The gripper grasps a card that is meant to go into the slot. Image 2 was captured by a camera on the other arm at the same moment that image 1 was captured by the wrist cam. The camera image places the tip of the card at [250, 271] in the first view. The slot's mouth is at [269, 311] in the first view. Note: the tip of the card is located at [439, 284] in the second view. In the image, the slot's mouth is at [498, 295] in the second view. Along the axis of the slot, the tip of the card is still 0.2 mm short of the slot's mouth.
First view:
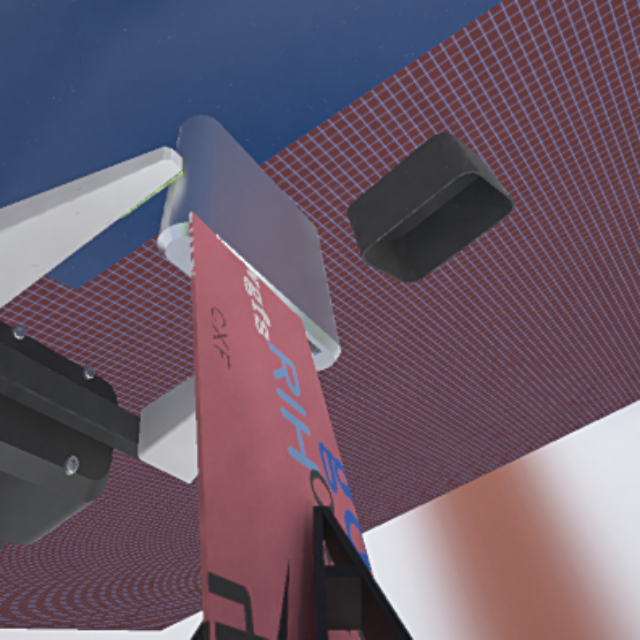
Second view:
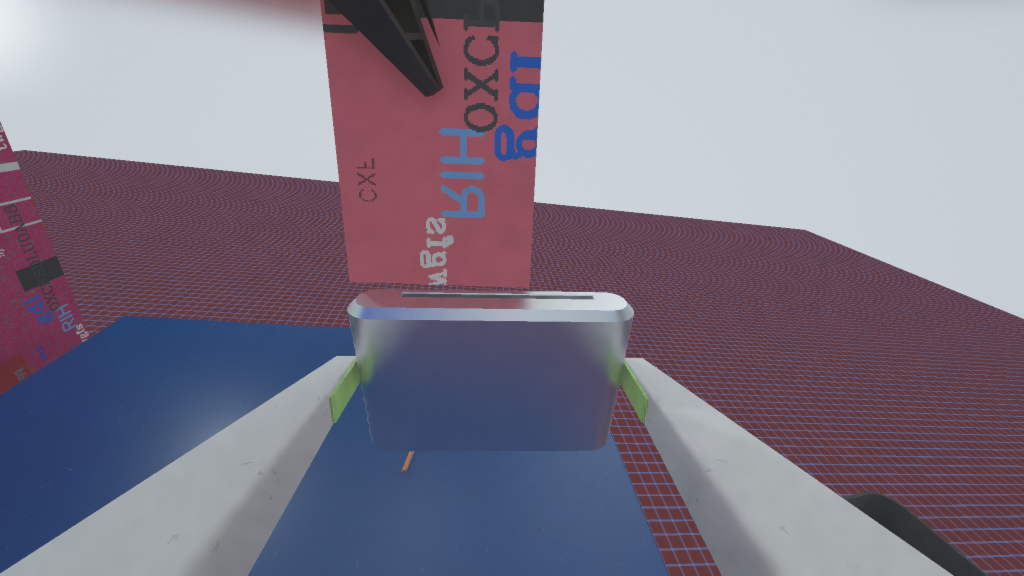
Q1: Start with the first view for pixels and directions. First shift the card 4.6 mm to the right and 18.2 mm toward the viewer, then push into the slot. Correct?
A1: Not yet. That move goes the wrong way. Swing the card's tail end 7 deg to the left and 4 deg away from the viewer, pivoting on its leading end. Roll it 2 deg anticlockwise, as seen from its tail end. Move the card 4.6 mm to the right and 18.2 mm away from the viewer. Then slide it straight in.
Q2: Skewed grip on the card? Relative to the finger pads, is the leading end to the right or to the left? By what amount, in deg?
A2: left, 14 deg
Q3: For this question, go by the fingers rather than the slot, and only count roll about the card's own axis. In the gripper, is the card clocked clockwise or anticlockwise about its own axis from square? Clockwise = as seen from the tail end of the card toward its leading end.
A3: anticlockwise
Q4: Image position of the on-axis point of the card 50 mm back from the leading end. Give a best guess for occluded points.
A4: [292, 494]
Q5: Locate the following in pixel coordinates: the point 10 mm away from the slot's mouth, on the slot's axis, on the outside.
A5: [271, 345]
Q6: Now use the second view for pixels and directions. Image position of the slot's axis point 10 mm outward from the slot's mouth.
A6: [499, 264]
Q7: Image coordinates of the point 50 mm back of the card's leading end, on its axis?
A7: [435, 102]
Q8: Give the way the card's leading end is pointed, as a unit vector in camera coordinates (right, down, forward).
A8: [-0.03, 0.95, 0.32]
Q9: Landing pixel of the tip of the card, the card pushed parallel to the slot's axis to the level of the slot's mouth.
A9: [440, 285]
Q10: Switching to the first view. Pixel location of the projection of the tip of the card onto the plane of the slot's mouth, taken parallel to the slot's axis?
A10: [250, 270]
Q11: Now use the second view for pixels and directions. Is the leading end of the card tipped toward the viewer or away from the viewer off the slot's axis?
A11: toward
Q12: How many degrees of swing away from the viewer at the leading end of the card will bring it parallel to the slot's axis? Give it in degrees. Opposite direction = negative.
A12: 8
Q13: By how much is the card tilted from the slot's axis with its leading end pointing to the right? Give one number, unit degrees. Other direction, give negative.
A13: -1
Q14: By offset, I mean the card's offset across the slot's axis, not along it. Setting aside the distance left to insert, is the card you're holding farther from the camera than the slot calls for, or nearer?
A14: Farther
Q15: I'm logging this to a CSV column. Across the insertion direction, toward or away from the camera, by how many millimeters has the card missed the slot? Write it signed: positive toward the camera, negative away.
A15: -7.4
